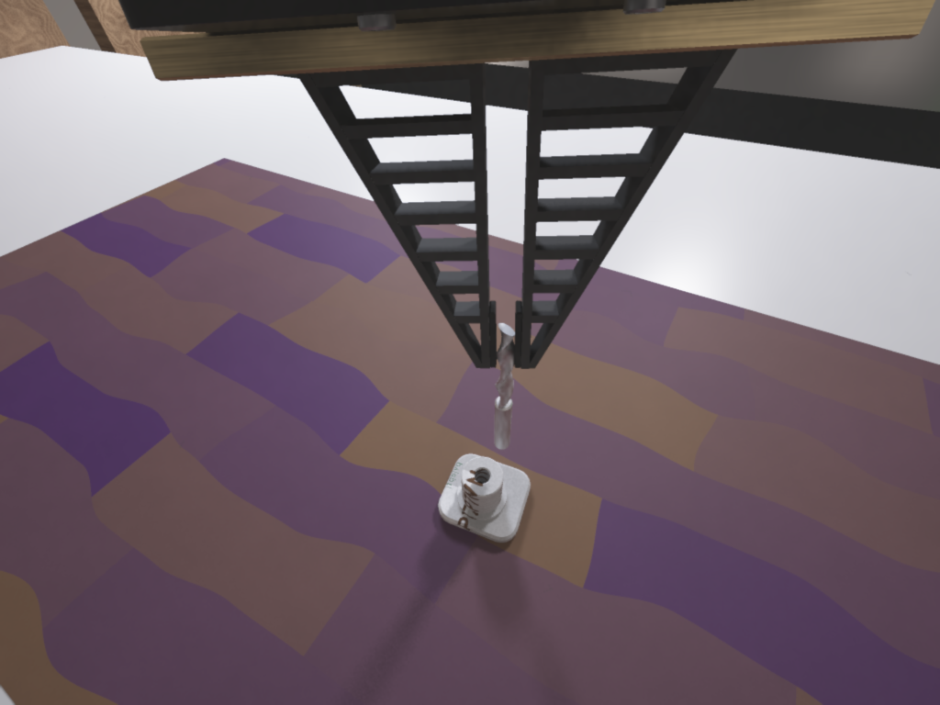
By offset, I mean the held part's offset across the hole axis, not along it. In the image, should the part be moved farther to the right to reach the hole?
No

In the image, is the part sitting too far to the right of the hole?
Yes

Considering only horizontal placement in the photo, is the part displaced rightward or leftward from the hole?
It's displaced rightward.

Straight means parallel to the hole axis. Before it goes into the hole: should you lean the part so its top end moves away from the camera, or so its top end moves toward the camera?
away

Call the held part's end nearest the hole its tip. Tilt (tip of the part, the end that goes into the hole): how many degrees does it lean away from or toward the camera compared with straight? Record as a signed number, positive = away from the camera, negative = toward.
3°

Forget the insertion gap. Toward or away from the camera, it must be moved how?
Toward the camera

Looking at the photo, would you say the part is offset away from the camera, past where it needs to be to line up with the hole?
Yes
